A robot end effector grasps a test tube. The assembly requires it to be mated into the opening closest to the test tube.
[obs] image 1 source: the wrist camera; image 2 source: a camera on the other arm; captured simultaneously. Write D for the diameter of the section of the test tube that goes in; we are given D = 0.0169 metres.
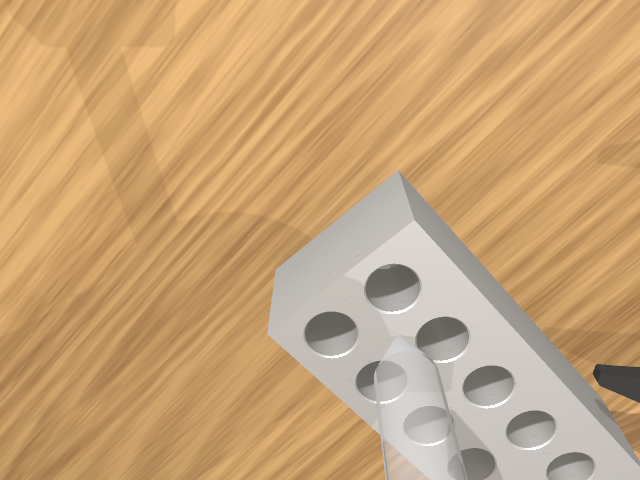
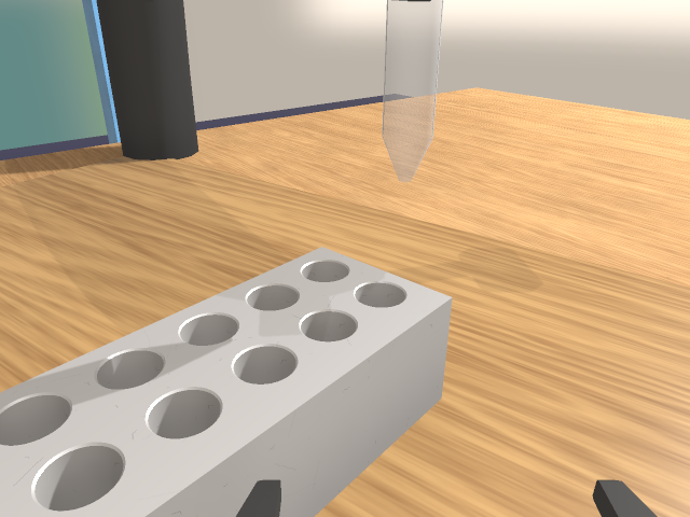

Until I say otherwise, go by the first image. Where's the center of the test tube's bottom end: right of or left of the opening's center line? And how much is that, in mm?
Left, 1.2 mm
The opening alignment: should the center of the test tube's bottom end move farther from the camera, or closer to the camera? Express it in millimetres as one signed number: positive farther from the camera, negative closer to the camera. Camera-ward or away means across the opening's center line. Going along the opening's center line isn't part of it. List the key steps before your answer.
The first image: tip at [399, 343], opening at [393, 289]
The second image: tip at [405, 180], opening at [380, 293]
Let g be the gap along the axis, d the offset away from the first image's camera, and s the offset to the right in the first image
s ≈ -1.2 mm
In the first image it looks 15.1 mm out along the axis: 0.51 g + 0.86 d = 15.1
In the second image it looks 39.6 mm out along the axis: 0.87 g - 0.2 d - 0.46 s = 39.6
Solving: g = 43.1 mm, d = -8.0 mm
Answer: 8.0
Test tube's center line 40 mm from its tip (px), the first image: [420, 448]
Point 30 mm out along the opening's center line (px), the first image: [403, 339]
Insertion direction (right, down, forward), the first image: [0.00, -0.44, 0.90]
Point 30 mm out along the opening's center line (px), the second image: [382, 219]
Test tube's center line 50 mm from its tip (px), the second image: [413, 23]
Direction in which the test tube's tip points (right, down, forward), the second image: [0.00, 0.90, 0.44]
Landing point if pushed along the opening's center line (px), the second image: [398, 288]
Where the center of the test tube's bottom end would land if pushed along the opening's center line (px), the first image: [385, 269]
